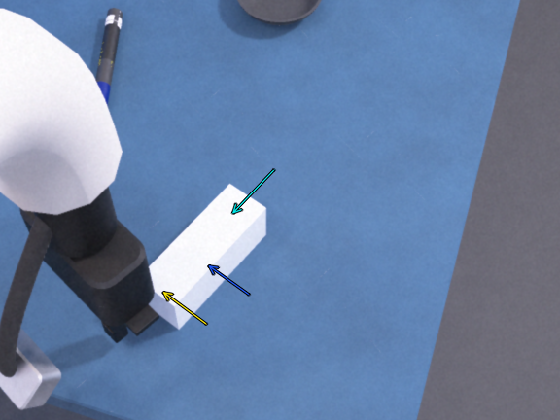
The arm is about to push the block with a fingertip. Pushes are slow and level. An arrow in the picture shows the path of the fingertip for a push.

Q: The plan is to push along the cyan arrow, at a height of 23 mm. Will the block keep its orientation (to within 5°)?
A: Yes
